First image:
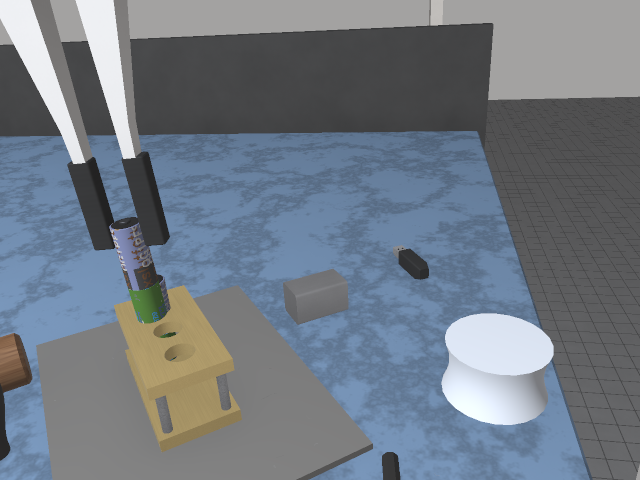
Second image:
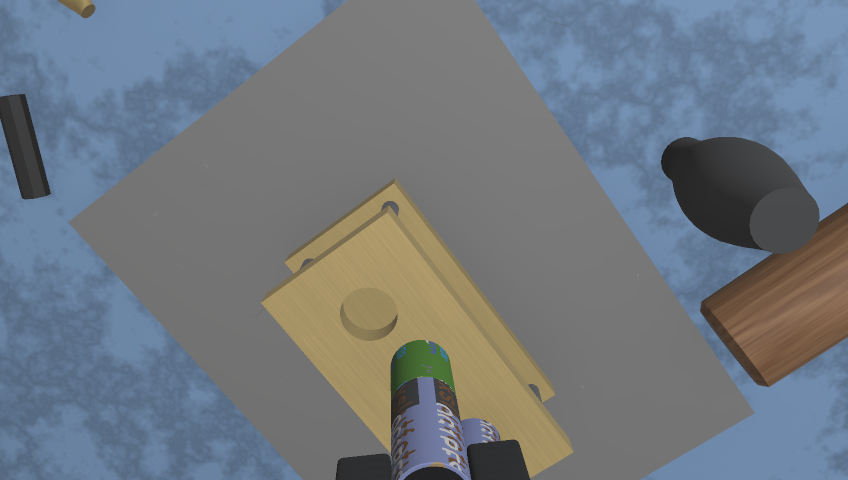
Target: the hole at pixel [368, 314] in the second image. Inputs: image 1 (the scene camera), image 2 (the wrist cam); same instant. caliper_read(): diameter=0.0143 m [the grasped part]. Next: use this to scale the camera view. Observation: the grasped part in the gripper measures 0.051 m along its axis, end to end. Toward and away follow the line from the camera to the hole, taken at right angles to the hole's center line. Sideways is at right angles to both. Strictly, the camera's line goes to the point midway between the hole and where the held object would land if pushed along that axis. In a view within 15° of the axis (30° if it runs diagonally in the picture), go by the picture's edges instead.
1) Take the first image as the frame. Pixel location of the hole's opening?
(179, 352)
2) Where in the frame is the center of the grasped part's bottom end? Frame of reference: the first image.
(152, 315)
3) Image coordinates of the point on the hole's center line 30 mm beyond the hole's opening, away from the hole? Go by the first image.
(169, 299)
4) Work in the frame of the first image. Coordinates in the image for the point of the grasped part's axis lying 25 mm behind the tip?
(139, 271)
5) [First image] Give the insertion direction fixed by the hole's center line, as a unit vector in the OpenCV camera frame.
[0.06, 0.90, 0.43]
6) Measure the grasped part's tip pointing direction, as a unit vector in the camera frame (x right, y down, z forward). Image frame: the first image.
[0.12, 0.90, 0.42]
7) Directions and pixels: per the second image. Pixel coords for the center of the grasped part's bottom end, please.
(420, 366)
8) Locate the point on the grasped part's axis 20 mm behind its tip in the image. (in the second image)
(424, 409)
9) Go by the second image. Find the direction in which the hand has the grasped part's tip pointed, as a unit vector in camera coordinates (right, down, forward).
[-0.05, -0.30, 0.95]
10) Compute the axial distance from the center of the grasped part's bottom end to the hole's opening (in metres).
0.0168
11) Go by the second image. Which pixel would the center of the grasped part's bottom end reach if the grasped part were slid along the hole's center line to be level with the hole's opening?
(421, 336)
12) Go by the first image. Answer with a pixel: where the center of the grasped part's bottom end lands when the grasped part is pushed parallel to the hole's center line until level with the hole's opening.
(158, 344)
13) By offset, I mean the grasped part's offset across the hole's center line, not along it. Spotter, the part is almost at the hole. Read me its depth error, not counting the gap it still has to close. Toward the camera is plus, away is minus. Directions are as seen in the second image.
-4.4 mm
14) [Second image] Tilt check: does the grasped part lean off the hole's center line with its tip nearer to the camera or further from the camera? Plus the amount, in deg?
0.9 degrees further
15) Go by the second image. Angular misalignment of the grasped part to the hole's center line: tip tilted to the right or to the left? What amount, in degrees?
3.3 degrees left
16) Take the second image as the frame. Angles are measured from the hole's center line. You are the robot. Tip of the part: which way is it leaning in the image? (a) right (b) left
b
